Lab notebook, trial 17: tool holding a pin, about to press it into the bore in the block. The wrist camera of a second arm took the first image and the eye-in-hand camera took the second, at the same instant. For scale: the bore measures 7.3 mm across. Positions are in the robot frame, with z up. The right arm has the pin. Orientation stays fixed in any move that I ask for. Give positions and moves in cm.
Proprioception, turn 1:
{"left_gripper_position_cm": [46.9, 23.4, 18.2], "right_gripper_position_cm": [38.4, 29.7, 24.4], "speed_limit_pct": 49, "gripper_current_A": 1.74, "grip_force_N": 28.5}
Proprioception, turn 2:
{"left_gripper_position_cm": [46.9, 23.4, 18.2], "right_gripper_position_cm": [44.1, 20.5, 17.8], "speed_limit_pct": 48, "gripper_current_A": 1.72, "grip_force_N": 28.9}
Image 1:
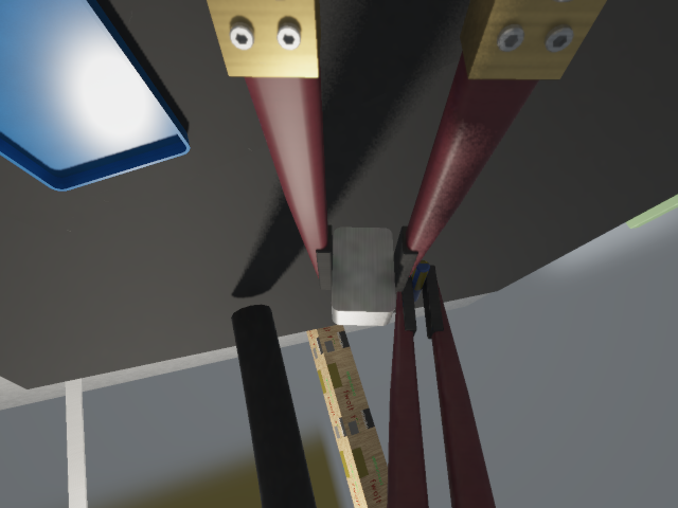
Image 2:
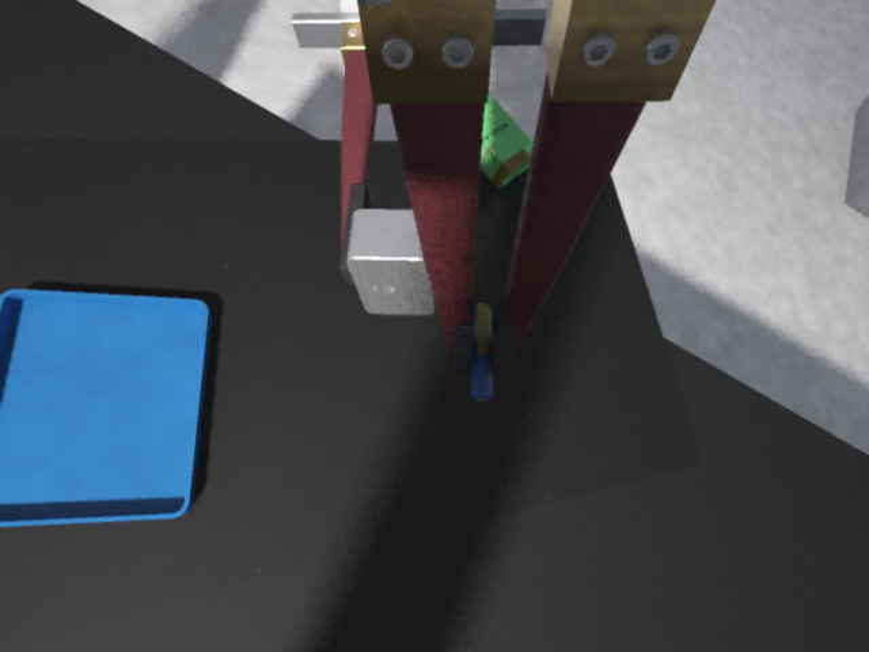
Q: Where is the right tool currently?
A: [44.1, 20.5, 17.8]
